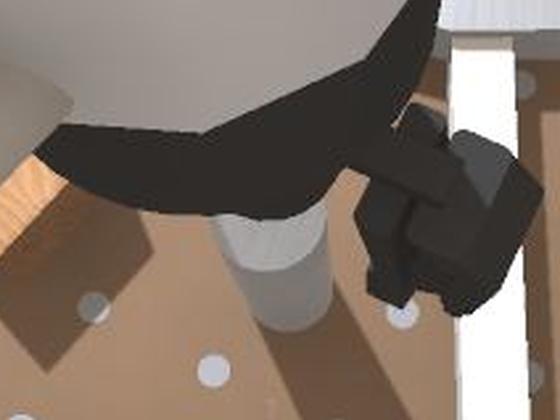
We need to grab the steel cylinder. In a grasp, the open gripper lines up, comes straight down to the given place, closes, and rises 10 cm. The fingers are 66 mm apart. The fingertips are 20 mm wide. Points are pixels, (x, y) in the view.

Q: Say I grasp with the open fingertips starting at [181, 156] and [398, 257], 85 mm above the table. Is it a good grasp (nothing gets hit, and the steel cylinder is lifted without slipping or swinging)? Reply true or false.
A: true
